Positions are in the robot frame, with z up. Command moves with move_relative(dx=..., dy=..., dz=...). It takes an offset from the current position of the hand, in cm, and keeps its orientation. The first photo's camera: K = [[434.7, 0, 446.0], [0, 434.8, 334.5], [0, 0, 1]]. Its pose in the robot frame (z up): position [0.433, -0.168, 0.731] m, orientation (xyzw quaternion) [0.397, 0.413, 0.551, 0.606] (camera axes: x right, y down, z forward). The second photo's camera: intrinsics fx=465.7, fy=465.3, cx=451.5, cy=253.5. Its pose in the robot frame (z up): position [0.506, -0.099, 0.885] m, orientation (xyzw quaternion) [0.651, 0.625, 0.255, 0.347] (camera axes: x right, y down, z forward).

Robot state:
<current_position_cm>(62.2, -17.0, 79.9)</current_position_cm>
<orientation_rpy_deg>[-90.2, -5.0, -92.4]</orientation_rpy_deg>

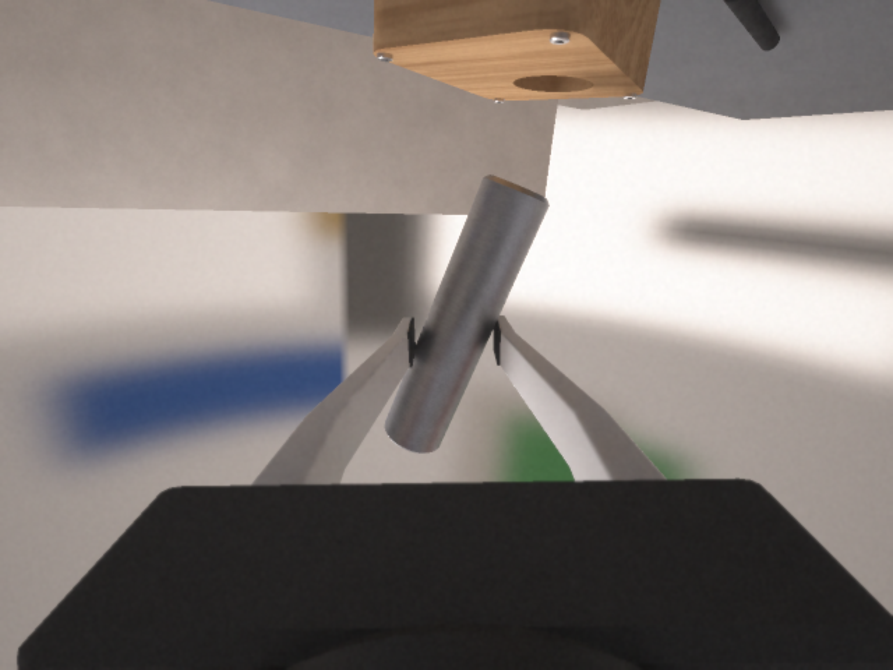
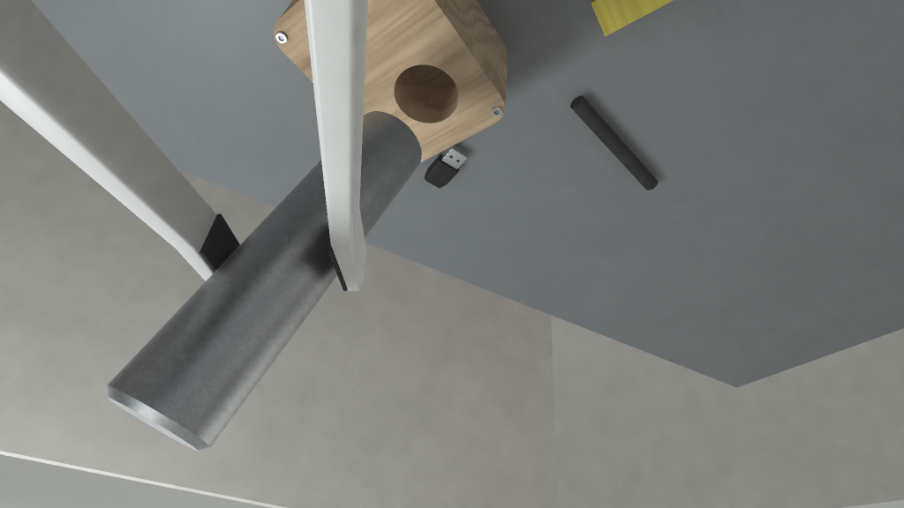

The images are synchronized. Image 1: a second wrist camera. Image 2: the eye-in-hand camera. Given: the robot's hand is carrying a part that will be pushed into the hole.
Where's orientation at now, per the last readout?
[-90.2, -5.0, -92.4]
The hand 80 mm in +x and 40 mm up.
move_relative(dx=8.0, dy=0.0, dz=4.0)
